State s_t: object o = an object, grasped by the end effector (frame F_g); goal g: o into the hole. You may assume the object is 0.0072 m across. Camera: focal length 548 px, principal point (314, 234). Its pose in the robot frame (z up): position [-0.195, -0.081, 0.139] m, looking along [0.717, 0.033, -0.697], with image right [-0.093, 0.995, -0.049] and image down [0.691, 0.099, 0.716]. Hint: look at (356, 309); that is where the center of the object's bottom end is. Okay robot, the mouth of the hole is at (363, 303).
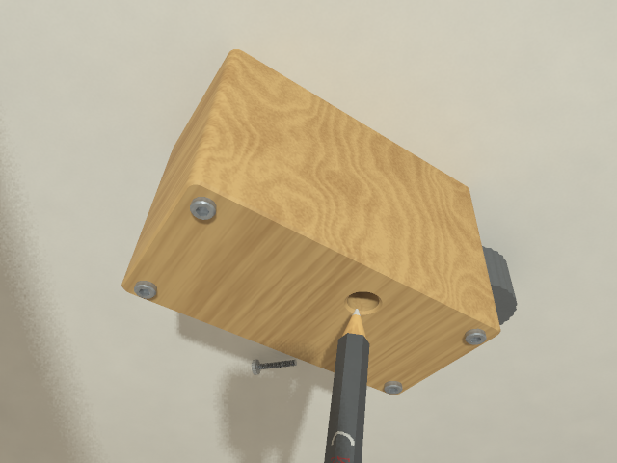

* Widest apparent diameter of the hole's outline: 33 px
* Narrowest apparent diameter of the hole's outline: 20 px
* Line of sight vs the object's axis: 54°
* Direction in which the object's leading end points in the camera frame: [0.13, -0.71, 0.69]
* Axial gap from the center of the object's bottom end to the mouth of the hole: 5 mm
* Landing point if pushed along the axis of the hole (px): (356, 293)
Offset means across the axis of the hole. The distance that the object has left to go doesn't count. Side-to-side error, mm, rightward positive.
-2 mm
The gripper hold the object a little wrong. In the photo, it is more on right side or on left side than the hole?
Left side
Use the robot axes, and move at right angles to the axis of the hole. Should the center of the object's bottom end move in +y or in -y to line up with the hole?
+y
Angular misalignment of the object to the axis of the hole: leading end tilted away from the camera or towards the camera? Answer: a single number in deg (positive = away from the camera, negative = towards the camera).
0
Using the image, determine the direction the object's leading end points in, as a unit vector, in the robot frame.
[-0.01, 0.08, -1.00]
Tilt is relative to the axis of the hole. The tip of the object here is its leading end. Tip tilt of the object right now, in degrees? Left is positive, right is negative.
-5°
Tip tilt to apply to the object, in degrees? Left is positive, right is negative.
+5°
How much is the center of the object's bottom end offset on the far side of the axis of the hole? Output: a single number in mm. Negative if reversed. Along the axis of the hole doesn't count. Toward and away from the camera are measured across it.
-4
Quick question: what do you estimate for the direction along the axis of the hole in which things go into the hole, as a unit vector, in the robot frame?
[0.00, 0.00, -1.00]
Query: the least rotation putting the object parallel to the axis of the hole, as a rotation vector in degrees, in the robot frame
[-4, -1, 0]
